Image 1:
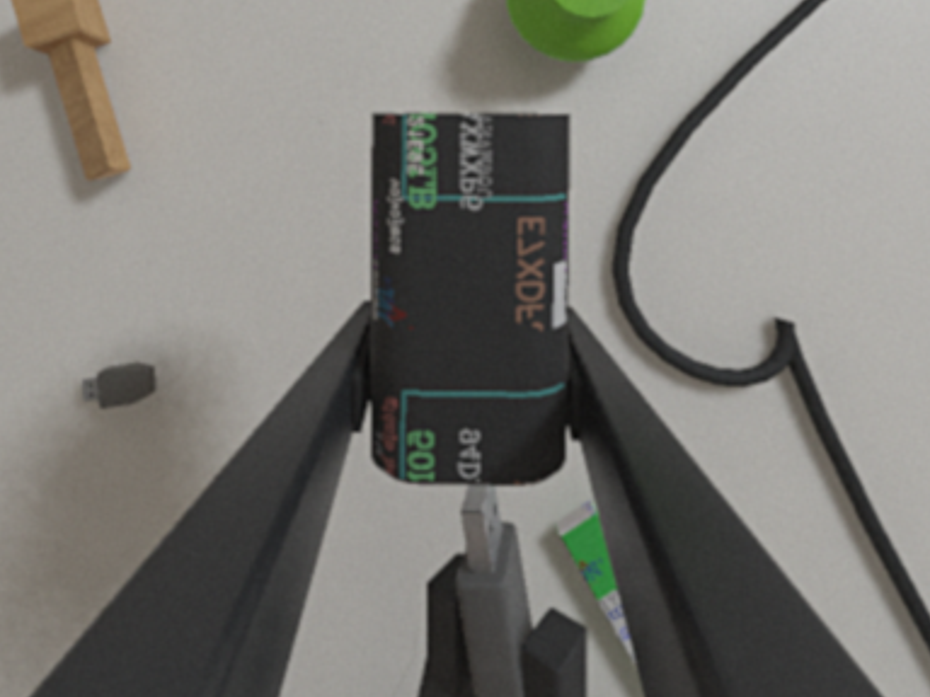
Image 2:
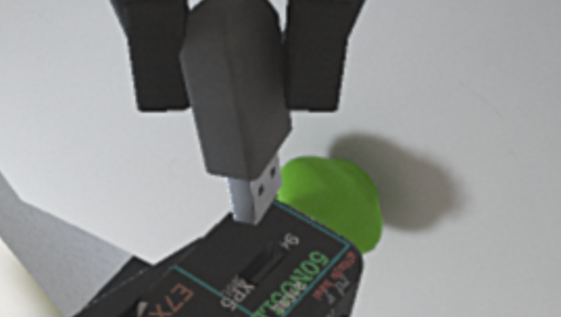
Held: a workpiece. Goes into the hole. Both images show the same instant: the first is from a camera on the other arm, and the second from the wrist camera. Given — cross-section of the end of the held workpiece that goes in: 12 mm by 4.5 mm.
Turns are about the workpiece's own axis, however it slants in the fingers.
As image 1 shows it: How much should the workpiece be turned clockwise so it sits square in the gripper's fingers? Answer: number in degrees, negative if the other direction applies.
25
